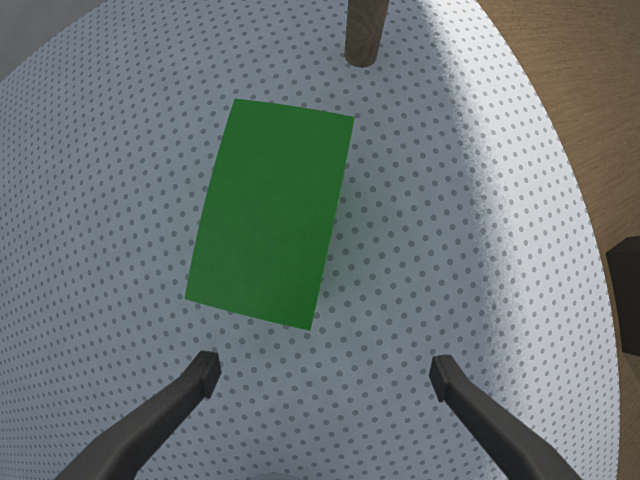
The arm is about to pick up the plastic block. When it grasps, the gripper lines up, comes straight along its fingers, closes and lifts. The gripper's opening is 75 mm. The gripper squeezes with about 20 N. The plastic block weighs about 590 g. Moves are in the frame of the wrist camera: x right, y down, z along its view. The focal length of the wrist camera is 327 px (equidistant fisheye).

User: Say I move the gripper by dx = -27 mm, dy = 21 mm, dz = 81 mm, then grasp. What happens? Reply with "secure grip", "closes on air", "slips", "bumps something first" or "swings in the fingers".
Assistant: closes on air

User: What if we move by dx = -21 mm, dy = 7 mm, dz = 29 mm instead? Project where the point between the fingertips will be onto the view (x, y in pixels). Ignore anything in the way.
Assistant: [275, 357]

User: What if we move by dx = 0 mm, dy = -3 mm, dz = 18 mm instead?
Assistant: [324, 344]

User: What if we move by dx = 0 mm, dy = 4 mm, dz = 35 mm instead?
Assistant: [324, 348]

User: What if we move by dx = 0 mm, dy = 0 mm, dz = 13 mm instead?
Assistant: [324, 355]

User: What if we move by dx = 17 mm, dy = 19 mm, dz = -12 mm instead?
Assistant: [377, 429]

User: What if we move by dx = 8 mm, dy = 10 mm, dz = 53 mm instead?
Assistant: [340, 345]

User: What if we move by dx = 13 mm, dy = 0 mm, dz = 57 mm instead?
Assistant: [348, 325]

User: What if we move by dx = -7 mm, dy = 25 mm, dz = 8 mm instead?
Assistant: [307, 417]
